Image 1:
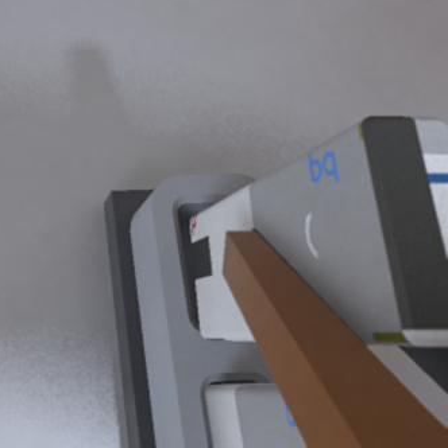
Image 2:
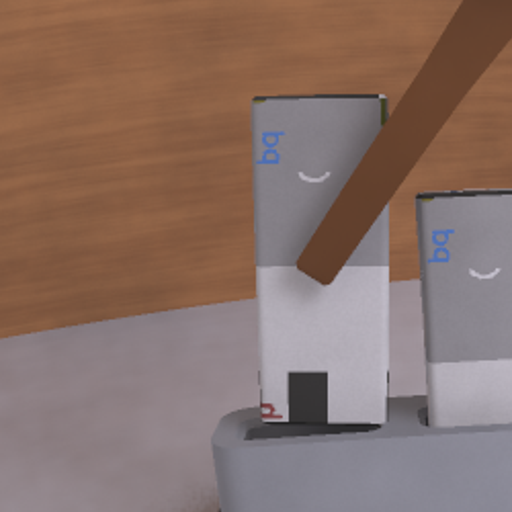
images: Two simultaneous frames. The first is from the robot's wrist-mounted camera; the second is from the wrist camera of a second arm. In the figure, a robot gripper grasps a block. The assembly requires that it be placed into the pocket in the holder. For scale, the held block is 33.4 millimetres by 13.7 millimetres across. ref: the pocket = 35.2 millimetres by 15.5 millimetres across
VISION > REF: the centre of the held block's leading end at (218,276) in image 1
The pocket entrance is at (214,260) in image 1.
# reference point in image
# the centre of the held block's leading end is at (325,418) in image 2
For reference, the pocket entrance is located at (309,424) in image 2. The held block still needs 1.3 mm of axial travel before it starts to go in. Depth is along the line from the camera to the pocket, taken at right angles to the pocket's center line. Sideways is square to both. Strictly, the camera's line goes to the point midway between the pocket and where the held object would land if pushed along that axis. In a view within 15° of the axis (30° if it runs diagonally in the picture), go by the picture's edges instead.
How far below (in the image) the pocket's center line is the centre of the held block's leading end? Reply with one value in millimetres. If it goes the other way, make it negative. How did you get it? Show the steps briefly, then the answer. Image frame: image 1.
Tip at (218,276), pocket at (214,260)
Gap along the axis ≈ 1.3 mm
Pushed straight in, it lands at (216,277)
Its miss has a component of 15.5 px toward the bottom of the picture
Scale that way ≈ 3.8 px/mm
Offset = 15.5 / 3.8 = 4.1 mm
=> 4.1
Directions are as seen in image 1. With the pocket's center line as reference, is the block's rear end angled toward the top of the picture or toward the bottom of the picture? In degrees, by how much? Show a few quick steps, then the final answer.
Tip at (218,276)
50 mm back along its center line: (309,253)
If it were straight, that would be at (304,234)
The difference has a component of 19.0 px toward the bottom of the picture
At about 5.45 px/mm, that's 19.0 / 5.45 = 3.5 mm
Its rear end leans asin(3.5 / 50) = 4° that way, so its tip points toward the top of the picture
=> 4° down
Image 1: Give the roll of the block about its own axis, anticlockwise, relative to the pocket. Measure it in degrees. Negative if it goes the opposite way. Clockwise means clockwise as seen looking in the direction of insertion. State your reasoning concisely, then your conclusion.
Across its tip, its midline runs from (212,220) to (224,336)
Matched to the pocket, that would run from (210,220) to (227,336)
So it's rolled about 2° clockwise
=> -2
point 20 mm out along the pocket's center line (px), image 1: (241,245)
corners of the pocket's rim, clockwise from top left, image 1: (177,201), (229,200), (253,325), (197,327)
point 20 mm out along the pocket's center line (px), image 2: (302,351)
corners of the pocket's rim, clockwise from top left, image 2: (247,420), (374,411), (375,428), (240,438)
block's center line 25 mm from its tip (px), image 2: (324,326)
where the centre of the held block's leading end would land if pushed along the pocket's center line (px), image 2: (325,423)
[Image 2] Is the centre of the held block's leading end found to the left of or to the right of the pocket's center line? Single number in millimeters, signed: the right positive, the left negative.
4.5
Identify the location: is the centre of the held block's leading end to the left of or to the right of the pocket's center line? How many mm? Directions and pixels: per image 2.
4.5 mm right
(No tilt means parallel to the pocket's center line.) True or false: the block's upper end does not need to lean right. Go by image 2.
true
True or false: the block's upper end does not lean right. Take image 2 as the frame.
false
